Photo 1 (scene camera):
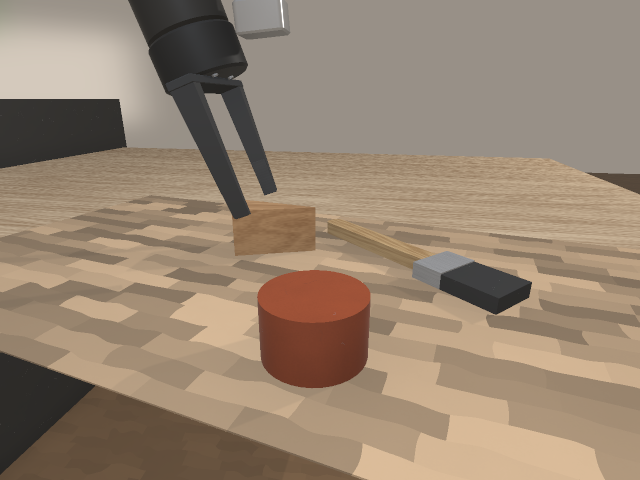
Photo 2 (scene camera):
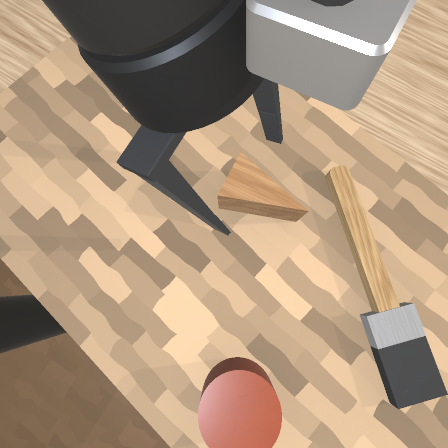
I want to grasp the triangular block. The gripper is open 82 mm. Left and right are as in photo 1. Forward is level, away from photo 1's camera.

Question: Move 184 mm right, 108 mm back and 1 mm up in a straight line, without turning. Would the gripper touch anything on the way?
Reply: No.
